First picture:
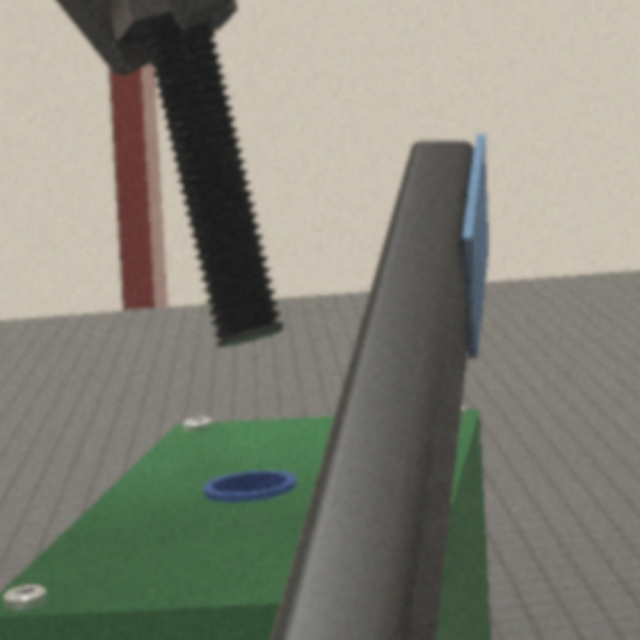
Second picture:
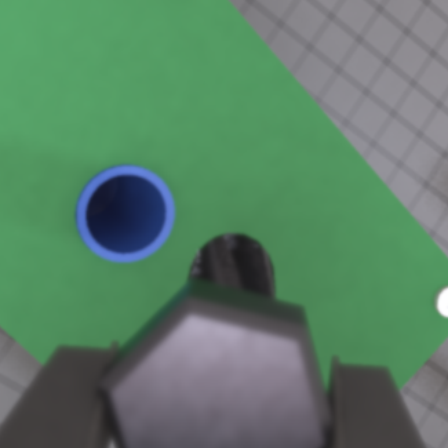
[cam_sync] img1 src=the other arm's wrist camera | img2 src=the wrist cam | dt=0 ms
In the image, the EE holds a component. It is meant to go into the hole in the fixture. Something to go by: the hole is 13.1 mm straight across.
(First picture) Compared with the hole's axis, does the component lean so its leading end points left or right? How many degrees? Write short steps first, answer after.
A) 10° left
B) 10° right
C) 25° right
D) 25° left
Leading end at (250, 338)
50 mm back along its center line: (185, 57)
If it were straight, that would be at (234, 39)
The difference has a component of 51.0 px left
At about 6.05 px/mm, that's 51.0 / 6.05 = 8.4 mm
Its rear end leans asin(8.4 / 50) = 10° that way, so its leading end points right
So: B

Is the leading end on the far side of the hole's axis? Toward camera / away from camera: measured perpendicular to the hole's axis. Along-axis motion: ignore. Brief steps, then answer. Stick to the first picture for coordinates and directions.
The first picture: leading end at (250, 338), hole at (249, 482)
The second picture: leading end at (232, 272), hole at (126, 214)
Let g be the gap along the axis, d the offset away from the first picture's camera, and s the offset to the right in the first picture
s ≈ 1.5 mm
In the first picture it looks 23.4 mm out along the axis: 0.97 g + 0.25 d = 23.4
In the second picture it looks 17.0 mm out along the axis: 0.26 g - 0.97 d - 0.04 s = 17.0
Solving: g = 26.8 mm, d = -10.4 mm
So: No

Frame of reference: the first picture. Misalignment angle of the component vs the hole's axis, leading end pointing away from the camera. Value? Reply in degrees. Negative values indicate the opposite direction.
-16
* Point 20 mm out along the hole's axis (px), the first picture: (243, 368)
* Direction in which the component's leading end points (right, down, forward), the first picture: [0.27, 0.94, -0.19]
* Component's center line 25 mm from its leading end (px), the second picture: (228, 311)
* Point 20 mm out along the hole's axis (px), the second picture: (156, 234)
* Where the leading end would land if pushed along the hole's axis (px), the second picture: (183, 240)
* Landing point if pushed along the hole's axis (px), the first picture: (259, 497)

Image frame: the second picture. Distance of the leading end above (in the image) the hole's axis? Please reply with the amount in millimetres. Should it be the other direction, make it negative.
-5.0

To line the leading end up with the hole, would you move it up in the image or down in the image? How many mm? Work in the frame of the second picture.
5.0 mm up
